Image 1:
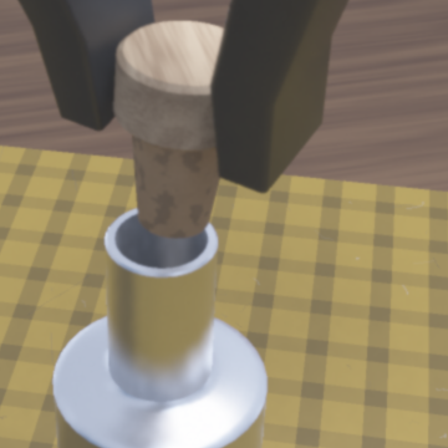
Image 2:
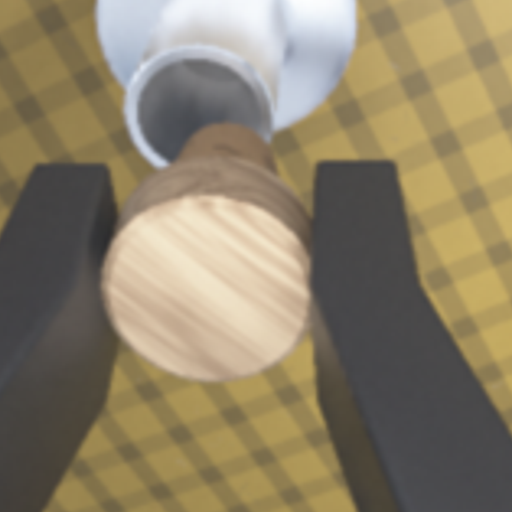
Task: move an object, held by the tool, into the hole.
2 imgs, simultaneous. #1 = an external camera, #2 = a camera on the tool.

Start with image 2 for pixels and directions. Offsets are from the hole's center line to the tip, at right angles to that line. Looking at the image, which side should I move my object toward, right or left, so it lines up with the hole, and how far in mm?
Left, 5 mm

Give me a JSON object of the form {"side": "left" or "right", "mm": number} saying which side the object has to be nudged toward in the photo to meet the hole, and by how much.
{"side": "left", "mm": 5}

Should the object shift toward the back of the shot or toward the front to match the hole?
Toward the front

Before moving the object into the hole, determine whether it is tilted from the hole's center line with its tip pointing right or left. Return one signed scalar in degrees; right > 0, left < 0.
-1

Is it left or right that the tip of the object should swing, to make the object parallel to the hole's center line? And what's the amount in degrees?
1 degree right

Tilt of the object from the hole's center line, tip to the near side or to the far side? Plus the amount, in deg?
4 degrees to the far side
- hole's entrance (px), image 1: x=161, y=238
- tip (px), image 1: x=173, y=216
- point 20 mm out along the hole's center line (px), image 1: x=162, y=149
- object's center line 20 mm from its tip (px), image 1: x=182, y=120
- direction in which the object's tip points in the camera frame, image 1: [-0.06, 0.78, 0.62]
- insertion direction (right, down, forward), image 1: [0.00, 0.76, 0.65]
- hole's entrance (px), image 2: x=198, y=116
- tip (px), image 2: x=227, y=167
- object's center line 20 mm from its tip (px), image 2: x=216, y=240
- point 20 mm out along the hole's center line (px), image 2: x=180, y=187
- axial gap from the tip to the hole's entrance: 9 mm
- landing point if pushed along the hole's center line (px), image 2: x=233, y=136
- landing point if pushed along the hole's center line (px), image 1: x=172, y=256

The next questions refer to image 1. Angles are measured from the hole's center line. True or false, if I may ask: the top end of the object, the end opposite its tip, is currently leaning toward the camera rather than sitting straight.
False

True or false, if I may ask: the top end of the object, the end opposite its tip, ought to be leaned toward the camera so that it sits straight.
True
